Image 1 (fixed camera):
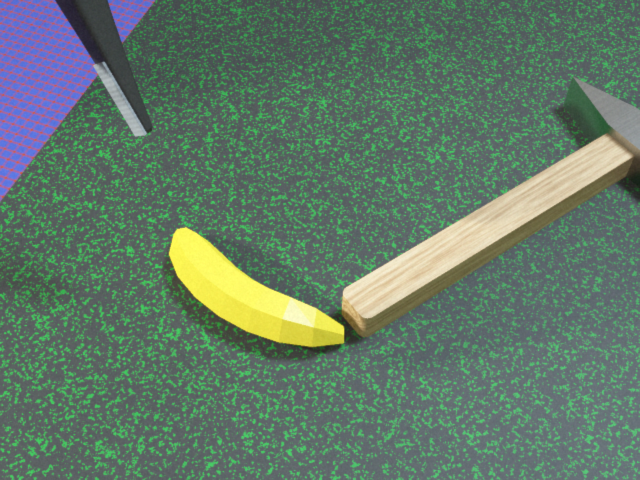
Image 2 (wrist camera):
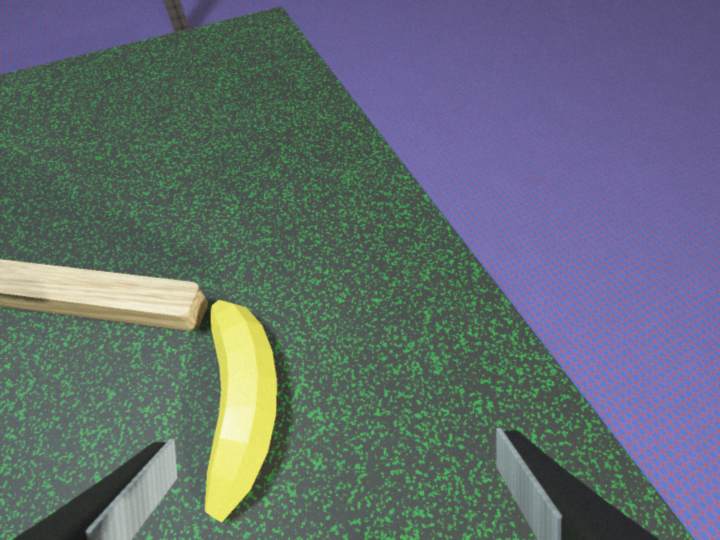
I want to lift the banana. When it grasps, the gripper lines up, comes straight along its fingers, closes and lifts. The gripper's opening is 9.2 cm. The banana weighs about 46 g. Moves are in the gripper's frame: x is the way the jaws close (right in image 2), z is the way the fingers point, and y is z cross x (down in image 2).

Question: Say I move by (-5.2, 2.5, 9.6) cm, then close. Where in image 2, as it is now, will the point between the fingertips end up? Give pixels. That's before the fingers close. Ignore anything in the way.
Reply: (247, 408)

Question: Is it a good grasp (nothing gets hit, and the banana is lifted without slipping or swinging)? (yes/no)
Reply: yes
